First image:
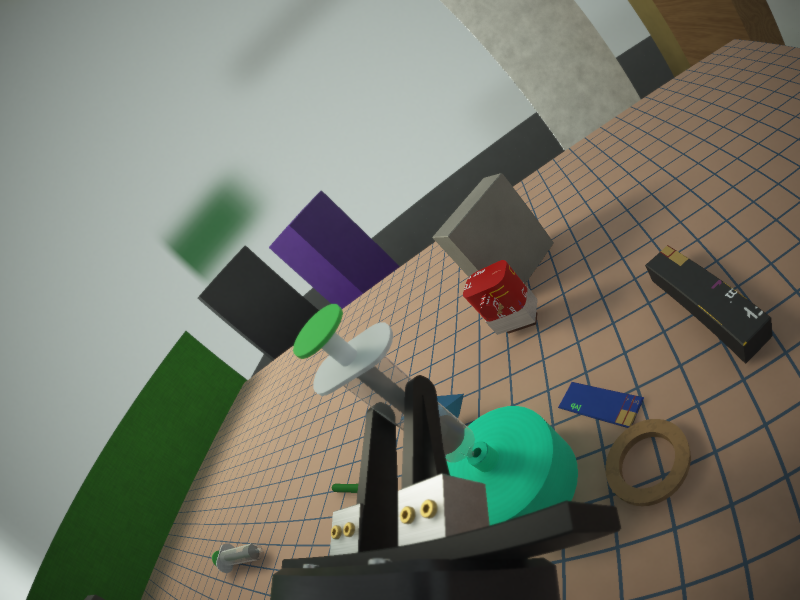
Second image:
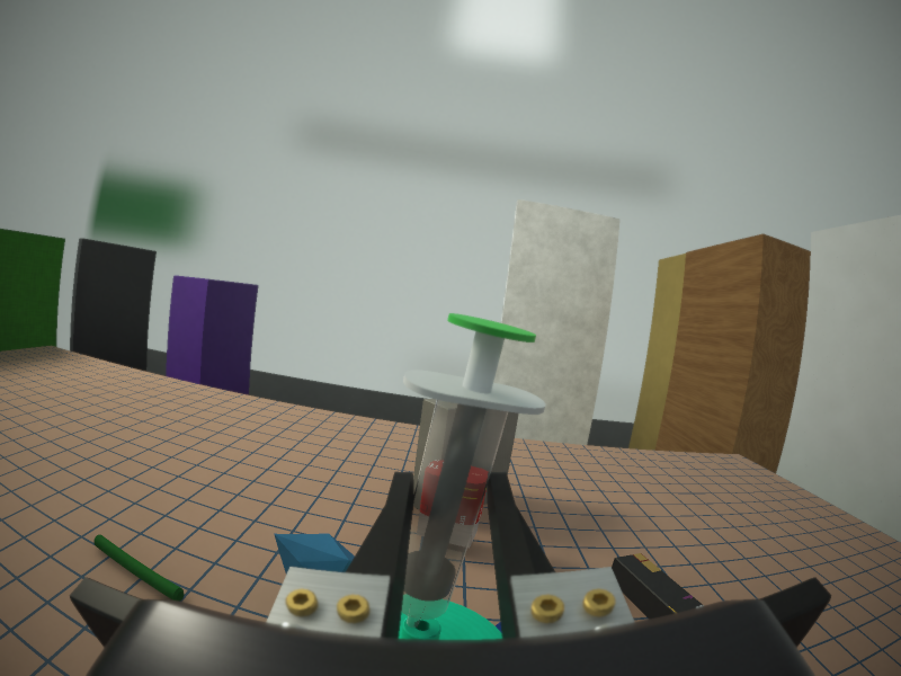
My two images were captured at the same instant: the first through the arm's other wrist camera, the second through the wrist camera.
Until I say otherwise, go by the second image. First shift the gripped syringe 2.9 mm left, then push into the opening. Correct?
No. That move goes the wrong way. Swing the gripped syringe's back end 5° left and 4° away from the camera, pivoting on its leading end. Move the gripped syringe 2.9 mm right. Then push it straight in.
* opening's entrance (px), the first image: x=476, y=452
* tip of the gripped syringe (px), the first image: x=470, y=454
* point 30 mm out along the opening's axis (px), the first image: x=432, y=420
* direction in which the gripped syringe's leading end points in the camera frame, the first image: [0.62, 0.64, 0.45]
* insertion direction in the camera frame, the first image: [0.68, 0.64, 0.36]
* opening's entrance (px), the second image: x=422, y=625
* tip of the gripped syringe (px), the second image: x=412, y=623
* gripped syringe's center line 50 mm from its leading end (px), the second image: x=451, y=486
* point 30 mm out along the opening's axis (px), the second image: x=434, y=546
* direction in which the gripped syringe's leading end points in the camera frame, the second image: [-0.23, 0.97, 0.13]
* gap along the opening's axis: 0.3 mm
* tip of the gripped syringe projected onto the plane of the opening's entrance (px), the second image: x=412, y=624
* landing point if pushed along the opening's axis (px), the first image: x=471, y=454
